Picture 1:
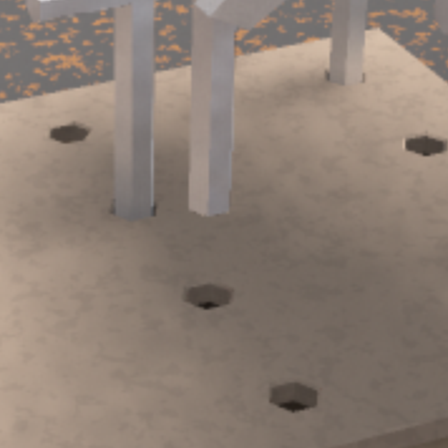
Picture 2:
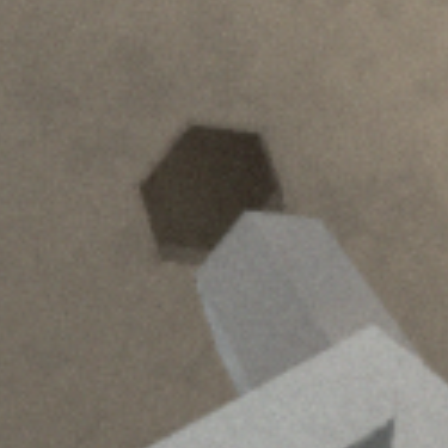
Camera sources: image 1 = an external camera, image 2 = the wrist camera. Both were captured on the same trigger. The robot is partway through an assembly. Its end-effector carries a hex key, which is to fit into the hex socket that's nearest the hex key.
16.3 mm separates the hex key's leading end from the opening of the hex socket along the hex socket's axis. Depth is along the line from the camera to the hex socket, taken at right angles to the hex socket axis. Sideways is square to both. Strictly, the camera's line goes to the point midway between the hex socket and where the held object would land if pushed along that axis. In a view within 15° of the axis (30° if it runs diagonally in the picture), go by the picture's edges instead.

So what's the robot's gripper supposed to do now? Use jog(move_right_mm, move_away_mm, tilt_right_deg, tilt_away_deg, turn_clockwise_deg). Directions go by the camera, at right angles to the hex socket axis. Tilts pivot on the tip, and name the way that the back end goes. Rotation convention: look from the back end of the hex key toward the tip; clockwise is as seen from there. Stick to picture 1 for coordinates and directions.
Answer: jog(0.1, 0.1, 0, 0, 0)
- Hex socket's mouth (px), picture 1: [208, 294]
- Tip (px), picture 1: [209, 207]
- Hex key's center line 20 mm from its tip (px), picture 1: [212, 93]
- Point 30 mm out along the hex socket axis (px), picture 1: [212, 129]
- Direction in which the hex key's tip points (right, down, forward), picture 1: [0.03, 0.86, 0.51]
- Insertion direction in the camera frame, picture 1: [0.03, 0.86, 0.51]
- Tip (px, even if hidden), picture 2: [267, 281]
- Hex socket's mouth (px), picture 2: [214, 199]
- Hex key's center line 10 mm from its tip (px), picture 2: [306, 344]
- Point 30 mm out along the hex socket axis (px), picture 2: [318, 373]
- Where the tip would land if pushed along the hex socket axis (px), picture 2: [216, 196]
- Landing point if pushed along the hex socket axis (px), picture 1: [207, 294]
